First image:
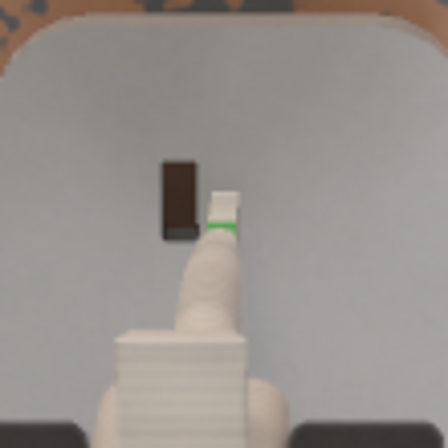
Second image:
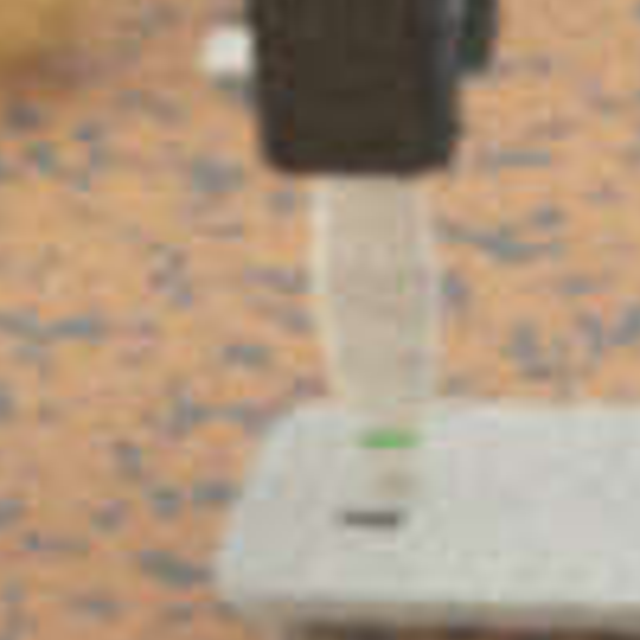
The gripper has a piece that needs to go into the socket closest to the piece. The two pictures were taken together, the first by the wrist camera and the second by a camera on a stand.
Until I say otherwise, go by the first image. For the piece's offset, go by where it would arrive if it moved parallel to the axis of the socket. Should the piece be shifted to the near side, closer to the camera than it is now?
Yes
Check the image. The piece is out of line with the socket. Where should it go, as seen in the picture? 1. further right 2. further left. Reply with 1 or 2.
2
